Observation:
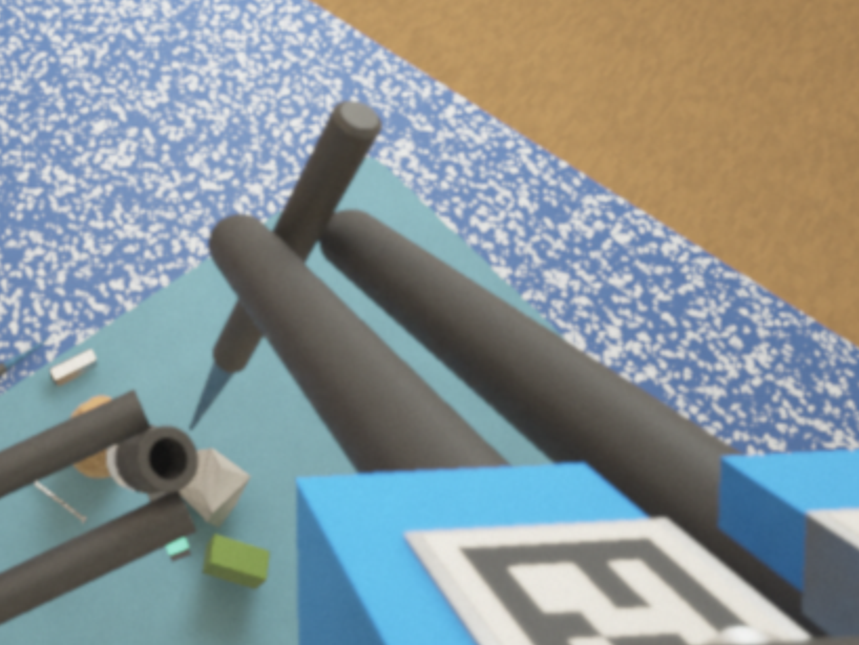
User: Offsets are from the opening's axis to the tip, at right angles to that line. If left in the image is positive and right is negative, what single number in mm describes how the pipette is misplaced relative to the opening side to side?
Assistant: -2.2 mm
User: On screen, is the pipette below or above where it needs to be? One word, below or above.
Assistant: above
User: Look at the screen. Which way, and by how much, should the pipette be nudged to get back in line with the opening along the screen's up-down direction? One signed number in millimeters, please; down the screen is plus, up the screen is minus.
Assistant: +6.4 mm
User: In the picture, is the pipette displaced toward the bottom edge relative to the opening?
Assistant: No
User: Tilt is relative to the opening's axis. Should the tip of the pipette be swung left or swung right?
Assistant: It should be swung right.
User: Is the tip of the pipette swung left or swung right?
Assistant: It's swung left.
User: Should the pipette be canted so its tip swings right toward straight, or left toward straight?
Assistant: Right
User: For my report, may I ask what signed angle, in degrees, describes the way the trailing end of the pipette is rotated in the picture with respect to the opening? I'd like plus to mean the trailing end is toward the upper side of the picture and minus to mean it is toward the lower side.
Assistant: +22°
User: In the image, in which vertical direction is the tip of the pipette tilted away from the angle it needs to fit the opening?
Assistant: Down
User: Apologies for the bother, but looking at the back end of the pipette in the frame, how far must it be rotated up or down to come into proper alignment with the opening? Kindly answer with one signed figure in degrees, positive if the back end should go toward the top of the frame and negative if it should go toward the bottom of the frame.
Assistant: -22°
